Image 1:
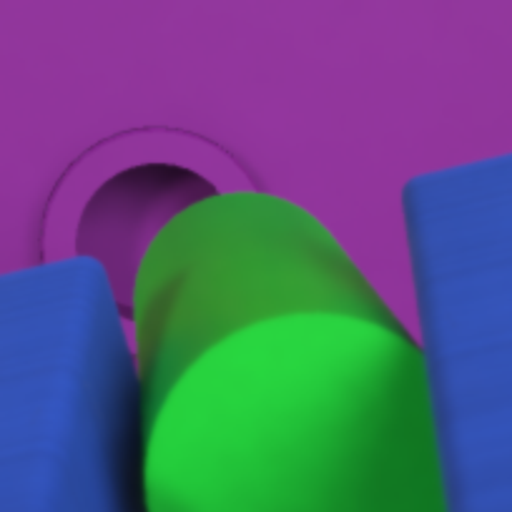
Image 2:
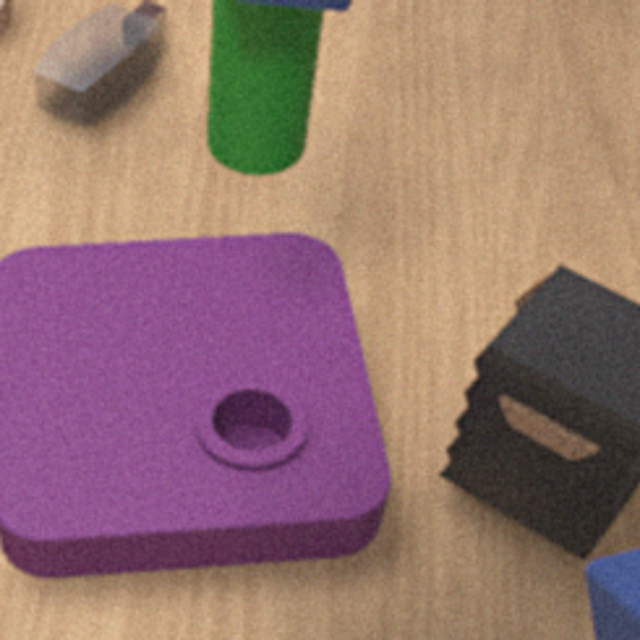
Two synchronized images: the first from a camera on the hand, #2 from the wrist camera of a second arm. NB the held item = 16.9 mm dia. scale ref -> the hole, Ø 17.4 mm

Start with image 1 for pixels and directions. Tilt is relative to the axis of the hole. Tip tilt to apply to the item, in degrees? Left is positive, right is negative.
+3°
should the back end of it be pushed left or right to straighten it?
right
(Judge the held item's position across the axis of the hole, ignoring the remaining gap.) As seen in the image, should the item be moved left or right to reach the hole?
Left
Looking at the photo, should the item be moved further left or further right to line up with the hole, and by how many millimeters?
Further left, 2 mm
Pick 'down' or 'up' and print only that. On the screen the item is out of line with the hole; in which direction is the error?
up
